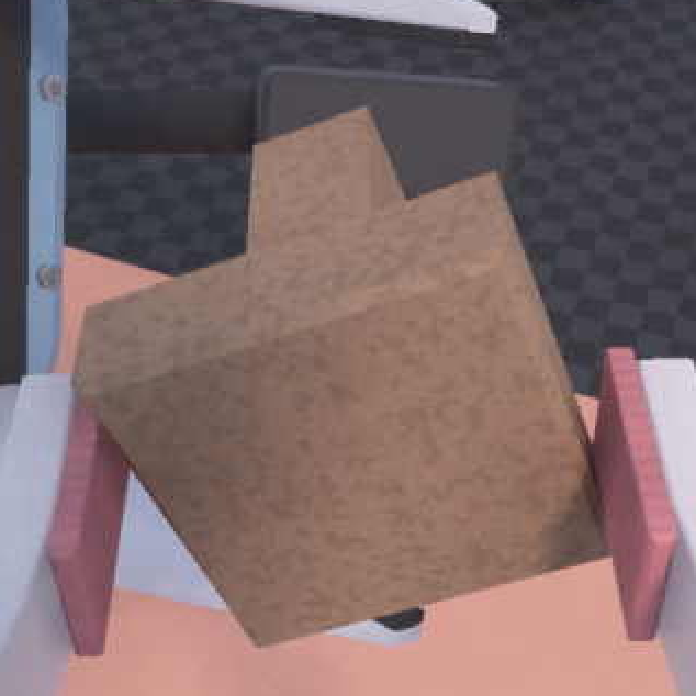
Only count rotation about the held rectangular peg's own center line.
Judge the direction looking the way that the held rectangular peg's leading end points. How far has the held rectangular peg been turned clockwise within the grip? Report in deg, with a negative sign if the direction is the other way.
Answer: -20
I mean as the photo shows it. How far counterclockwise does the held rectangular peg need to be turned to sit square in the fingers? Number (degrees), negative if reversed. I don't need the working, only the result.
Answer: -20
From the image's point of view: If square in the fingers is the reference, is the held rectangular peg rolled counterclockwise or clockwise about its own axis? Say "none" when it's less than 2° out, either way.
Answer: Counterclockwise
